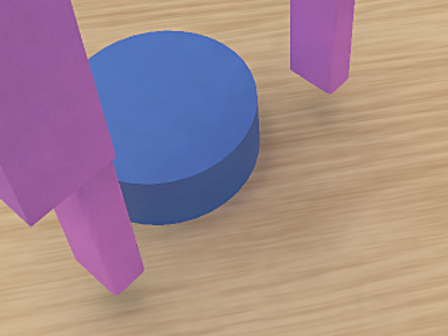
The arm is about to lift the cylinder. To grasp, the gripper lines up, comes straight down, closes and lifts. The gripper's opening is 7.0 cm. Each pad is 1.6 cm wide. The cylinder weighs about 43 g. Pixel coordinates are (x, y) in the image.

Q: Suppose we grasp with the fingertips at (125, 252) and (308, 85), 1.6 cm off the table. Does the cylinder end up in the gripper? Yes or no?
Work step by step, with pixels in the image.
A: Way in: clear.
The fingers overlap it by 0.4 cm from their tips.
They only catch its edge, so the first finger pushes it aside.
Answer: No
